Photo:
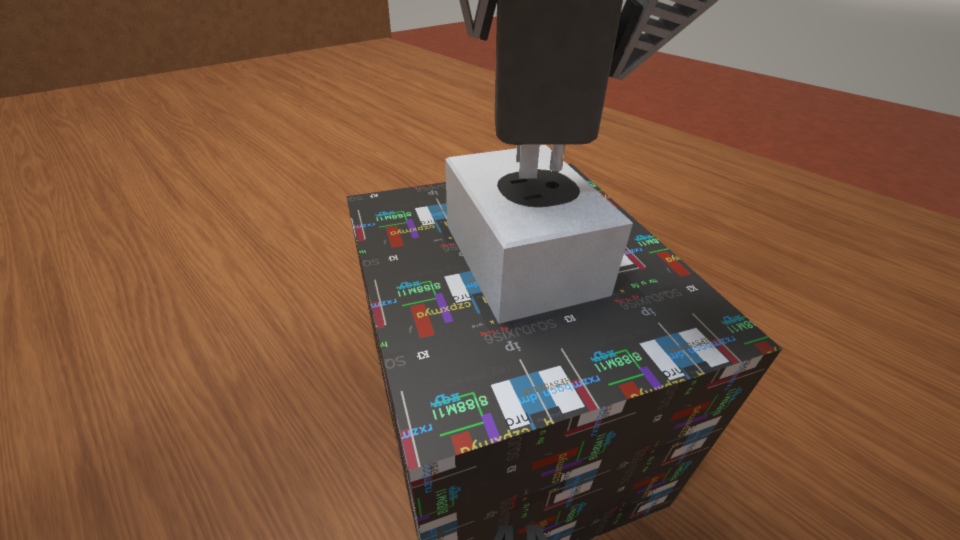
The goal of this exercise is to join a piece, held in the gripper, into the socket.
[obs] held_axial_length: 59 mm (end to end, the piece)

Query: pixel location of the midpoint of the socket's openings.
(538, 187)

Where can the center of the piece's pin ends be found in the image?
(539, 169)

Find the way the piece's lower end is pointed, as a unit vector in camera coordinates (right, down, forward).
[0.00, 0.76, 0.65]

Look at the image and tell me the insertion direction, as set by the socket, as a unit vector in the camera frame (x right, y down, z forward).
[-0.02, 0.77, 0.64]

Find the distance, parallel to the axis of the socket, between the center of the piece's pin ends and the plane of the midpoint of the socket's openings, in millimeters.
7 mm

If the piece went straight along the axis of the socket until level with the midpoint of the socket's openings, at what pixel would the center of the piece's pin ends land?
(537, 187)

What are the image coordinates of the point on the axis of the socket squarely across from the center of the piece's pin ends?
(540, 169)

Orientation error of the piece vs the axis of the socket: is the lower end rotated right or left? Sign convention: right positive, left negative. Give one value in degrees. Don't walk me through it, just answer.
1

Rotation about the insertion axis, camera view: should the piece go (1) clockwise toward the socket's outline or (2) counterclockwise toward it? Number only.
2

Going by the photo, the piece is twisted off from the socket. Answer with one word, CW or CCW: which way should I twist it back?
CCW

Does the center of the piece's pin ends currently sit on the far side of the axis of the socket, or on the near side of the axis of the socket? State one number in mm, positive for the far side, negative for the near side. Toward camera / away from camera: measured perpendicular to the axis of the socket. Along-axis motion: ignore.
0
